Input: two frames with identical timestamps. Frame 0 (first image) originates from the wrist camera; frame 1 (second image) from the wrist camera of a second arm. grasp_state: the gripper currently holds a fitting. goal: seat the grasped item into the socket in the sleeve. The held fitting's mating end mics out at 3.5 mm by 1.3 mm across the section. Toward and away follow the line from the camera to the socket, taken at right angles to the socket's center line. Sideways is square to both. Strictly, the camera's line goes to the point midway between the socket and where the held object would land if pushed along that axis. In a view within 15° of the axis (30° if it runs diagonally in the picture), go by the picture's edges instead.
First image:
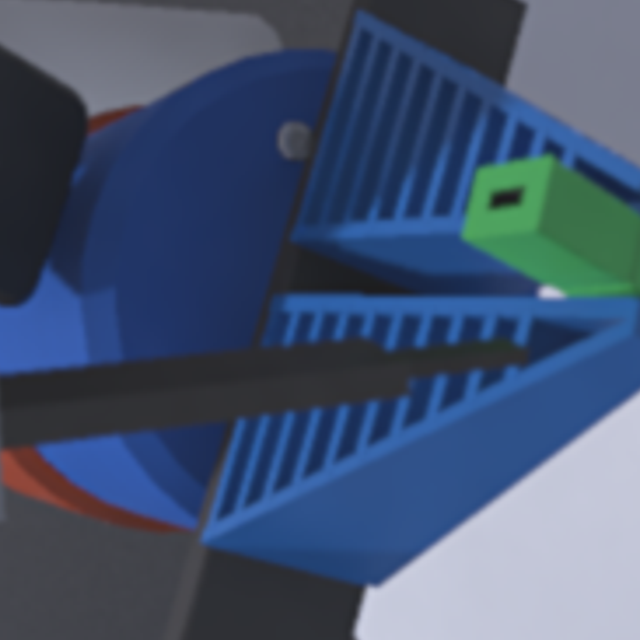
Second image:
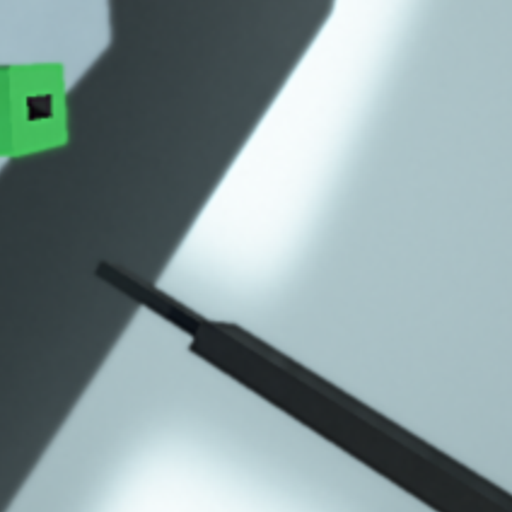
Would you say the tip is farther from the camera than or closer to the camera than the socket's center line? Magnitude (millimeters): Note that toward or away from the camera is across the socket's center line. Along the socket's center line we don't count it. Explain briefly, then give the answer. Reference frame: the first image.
The first image: tip at (516, 350), socket at (506, 198)
The second image: tip at (106, 268), socket at (40, 107)
Let g be the gap along the axis, d the offset away from the first image's camera, and s the offset downward in the first image
s ≈ 10.1 mm
In the first image it looks -6.5 mm out along the axis: 0.78 g + 0.63 d - 0.04 s = -6.5
In the second image it looks 5.2 mm out along the axis: 0.89 g - 0.43 d - 0.16 s = 5.2
Solving: g = 1.9 mm, d = -12.0 mm
So: 12.0 mm closer

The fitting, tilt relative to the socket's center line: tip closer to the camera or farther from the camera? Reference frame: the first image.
closer

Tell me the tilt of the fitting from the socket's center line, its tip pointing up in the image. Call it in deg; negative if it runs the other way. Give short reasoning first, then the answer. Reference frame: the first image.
Tip at (516, 350)
30 mm back along its center line: (121, 396)
If it were straight, that would be at (183, 187)
The difference has a component of 221.1 px down in the image
At about 16.05 px/mm, that's 221.1 / 16.05 = 13.8 mm
Its rear end leans asin(13.8 / 30) = 27° that way, so its tip points up in the image
So: 27

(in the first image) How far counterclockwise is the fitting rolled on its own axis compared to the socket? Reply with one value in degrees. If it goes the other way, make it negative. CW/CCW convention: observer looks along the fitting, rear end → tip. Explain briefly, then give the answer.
Across its tip, its midline runs from (516, 358) to (517, 342)
Matched to the socket, that would run from (517, 359) to (515, 342)
So it's rolled about 18° clockwise
So: -18
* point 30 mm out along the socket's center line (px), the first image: (206, 16)
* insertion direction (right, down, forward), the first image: [0.68, 0.29, 0.67]
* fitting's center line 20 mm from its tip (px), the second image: (308, 396)
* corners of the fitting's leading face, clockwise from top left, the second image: (100, 259), (120, 263), (112, 277), (92, 273)
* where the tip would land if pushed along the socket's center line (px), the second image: (86, 267)
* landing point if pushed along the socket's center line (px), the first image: (532, 358)

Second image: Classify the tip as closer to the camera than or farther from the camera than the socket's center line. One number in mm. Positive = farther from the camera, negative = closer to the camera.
9.2

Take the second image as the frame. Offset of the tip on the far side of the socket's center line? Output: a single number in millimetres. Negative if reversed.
9.2

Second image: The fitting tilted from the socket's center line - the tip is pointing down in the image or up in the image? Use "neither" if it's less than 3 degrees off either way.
up

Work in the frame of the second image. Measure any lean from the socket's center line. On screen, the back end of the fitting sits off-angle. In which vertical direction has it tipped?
Down
